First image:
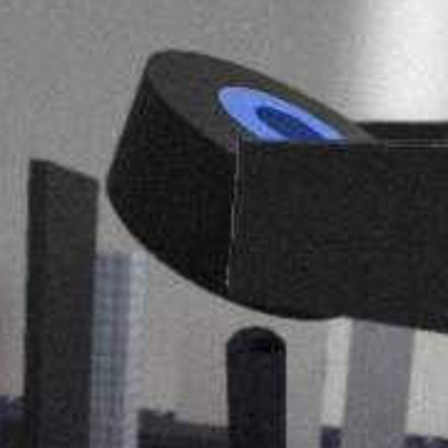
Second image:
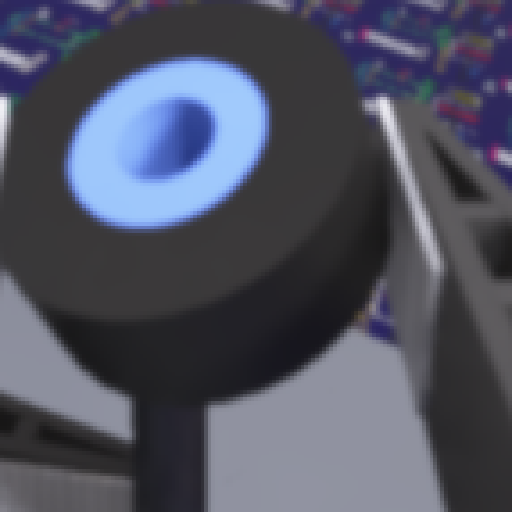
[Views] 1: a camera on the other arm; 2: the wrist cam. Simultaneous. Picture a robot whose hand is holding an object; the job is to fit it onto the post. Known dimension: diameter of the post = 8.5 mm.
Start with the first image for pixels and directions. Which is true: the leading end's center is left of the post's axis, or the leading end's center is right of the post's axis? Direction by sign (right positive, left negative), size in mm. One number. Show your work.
Leading end at (239, 234), post at (255, 332)
Gap along the axis ≈ 12.7 mm
Pushed straight on, it lands at (241, 322)
Its miss has a component of 13.1 px left
Scale that way ≈ 7.07 px/mm
Offset = 13.1 / 7.07 = 1.9 mm
Answer: -1.9
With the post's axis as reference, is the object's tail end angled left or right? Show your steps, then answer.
Leading end at (239, 234)
10 mm back along its center line: (270, 170)
If it were straight, that would be at (237, 159)
The difference has a component of 32.7 px right
At about 7.61 px/mm, that's 32.7 / 7.61 = 4.3 mm
Its tail end leans asin(4.3 / 10) = 25° that way, so its leading end points left
Answer: Right
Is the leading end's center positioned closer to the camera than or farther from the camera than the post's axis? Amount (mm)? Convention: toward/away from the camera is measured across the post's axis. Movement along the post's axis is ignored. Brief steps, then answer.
The first image: leading end at (239, 234), post at (255, 332)
The second image: leading end at (215, 233), post at (169, 343)
Let g be the gap along the axis, d the offset away from the first image's camera, and s the offset to the right in the first image
s ≈ -1.8 mm
In the first image it looks 13.5 mm out along the axis: 0.95 g + 0.32 d = 13.5
In the second image it looks 4.9 mm across the axis (right is positive): 0.98 d - 0.19 s = 4.9
Solving: g = 12.6 mm, d = 4.7 mm
Answer: Farther, 4.7 mm
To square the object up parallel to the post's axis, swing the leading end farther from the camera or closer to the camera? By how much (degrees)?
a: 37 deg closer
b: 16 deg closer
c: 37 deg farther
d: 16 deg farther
b
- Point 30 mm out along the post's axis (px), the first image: (250, 100)
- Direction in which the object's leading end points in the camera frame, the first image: [-0.41, 0.73, 0.55]
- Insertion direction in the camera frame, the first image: [0.02, 0.93, 0.37]
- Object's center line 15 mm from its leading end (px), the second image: (169, 145)
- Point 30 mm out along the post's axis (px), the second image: (168, 85)
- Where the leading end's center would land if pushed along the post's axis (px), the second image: (214, 337)
